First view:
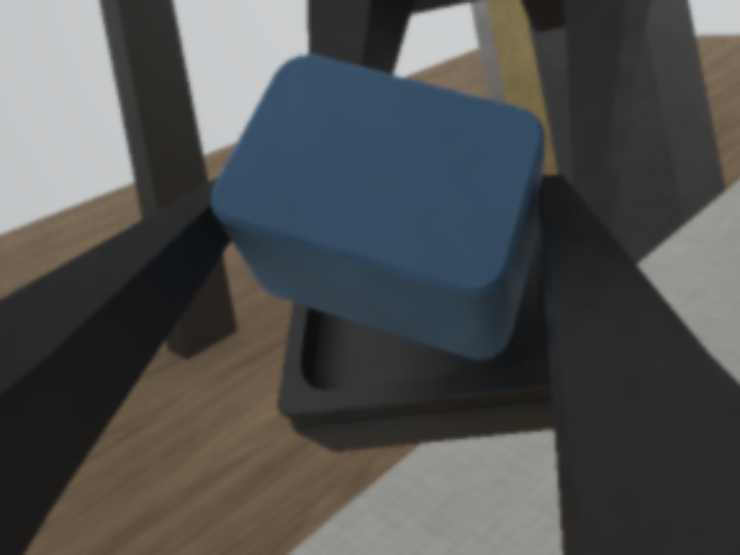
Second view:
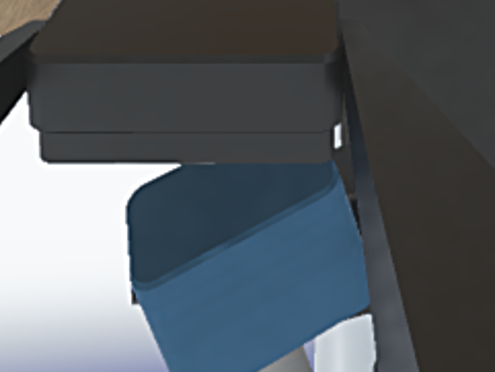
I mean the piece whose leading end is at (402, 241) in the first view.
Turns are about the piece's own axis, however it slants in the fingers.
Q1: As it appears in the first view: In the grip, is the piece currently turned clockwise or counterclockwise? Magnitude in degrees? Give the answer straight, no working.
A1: clockwise, 16.1°

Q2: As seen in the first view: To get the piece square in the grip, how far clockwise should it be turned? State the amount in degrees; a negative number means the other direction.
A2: -16.1

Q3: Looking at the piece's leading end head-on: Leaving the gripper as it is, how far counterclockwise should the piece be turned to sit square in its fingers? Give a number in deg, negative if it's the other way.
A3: -16.1
